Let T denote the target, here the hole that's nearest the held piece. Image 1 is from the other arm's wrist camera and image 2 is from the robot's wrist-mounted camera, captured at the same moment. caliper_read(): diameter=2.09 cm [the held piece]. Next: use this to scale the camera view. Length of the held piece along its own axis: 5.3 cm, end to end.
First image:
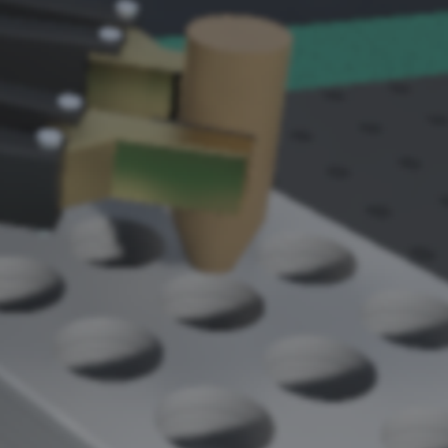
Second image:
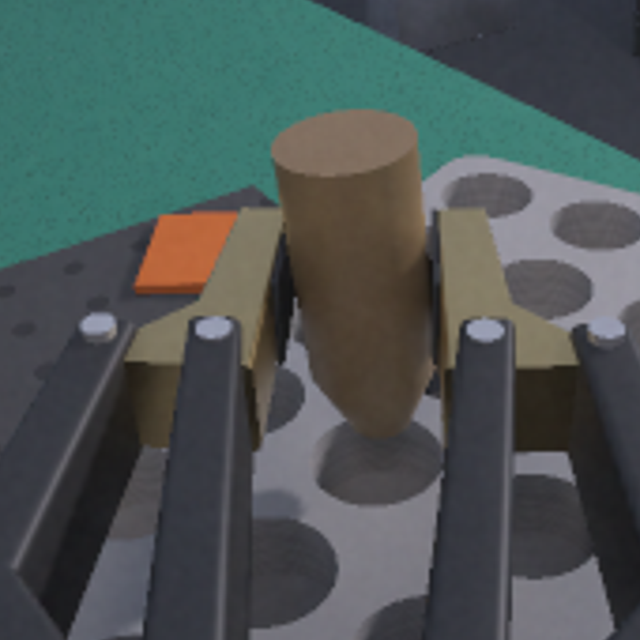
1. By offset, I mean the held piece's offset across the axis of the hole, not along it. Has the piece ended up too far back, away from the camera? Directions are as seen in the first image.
No
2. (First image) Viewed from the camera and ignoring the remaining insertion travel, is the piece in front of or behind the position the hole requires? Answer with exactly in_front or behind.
in_front
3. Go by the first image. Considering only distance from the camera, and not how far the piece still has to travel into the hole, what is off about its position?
It is too close to the camera
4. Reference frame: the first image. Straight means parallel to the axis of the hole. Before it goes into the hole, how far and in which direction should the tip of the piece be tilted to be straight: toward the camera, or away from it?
3° away from the camera
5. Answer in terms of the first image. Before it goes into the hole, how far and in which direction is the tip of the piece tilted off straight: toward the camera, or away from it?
3° toward the camera
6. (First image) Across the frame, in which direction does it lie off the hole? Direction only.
left
